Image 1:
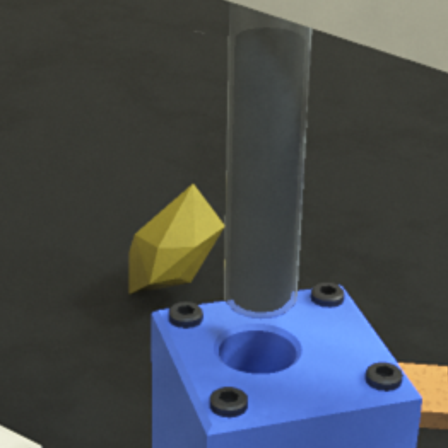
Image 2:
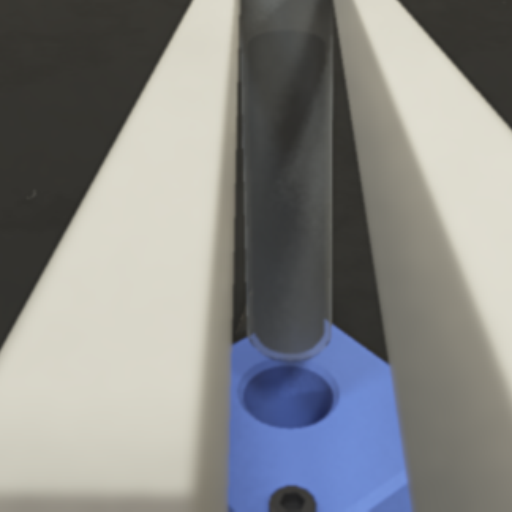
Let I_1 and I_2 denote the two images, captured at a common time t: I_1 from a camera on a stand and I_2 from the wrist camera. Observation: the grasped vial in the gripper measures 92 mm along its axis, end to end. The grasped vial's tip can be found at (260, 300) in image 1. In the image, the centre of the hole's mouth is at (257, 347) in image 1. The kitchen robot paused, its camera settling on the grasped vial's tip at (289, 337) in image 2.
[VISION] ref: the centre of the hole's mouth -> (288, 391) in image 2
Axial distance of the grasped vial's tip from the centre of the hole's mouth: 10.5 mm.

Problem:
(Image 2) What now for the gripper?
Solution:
It's lined up and straight, so push it straight in.
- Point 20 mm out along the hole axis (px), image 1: (262, 257)
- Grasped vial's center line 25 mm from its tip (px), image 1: (264, 180)
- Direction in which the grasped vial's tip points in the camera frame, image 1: [-0.03, 0.86, 0.51]
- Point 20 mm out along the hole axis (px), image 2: (287, 287)
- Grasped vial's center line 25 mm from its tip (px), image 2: (287, 200)
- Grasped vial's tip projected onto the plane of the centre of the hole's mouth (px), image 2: (289, 391)
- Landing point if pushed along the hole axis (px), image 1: (257, 347)
